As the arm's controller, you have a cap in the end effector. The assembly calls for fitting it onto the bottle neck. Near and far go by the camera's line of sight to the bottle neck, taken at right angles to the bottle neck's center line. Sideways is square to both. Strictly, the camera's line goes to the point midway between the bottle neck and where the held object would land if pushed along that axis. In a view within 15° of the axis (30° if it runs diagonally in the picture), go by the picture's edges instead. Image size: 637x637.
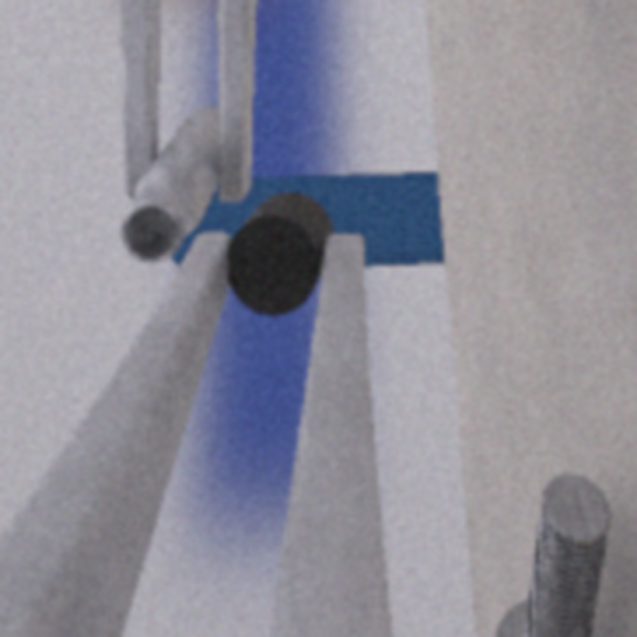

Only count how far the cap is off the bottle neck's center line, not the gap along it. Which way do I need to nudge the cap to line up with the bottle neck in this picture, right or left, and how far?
Left, 25 mm

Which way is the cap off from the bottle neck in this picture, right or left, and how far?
Right, 25 mm

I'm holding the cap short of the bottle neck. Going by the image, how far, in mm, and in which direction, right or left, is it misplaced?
25 mm, right

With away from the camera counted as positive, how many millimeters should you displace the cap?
14 mm

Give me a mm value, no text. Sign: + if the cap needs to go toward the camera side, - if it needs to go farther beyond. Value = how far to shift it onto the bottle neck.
-14

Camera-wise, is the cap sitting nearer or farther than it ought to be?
nearer

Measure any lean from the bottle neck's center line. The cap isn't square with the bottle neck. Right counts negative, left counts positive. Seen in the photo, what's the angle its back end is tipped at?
8.5°

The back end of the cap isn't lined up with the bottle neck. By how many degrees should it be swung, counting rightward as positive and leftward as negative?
+8.5°

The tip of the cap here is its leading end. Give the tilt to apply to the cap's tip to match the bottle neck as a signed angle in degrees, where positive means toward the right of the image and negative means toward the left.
-8.5°
